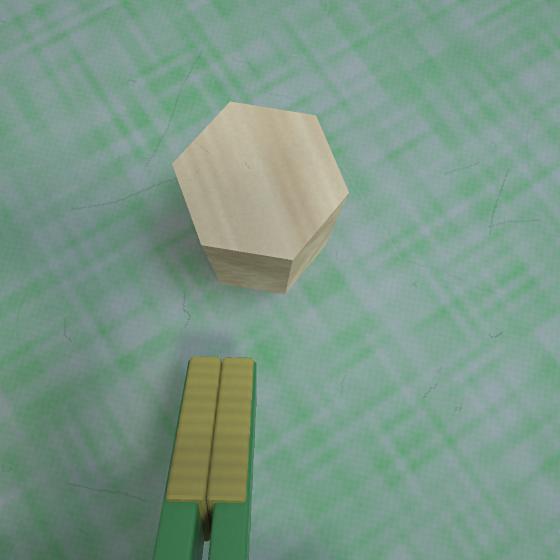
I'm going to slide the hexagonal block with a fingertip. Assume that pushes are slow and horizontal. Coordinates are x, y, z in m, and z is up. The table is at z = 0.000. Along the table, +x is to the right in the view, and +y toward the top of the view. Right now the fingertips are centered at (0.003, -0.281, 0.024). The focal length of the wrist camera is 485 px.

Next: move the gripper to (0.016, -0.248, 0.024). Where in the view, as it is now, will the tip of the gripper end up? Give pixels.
(279, 248)

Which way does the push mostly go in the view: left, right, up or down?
up

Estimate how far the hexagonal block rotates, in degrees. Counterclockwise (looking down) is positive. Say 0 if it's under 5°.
12

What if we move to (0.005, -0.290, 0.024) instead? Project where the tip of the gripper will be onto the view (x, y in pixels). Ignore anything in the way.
(228, 425)

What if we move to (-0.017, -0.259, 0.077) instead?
(41, 223)

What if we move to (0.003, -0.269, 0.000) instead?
(231, 341)
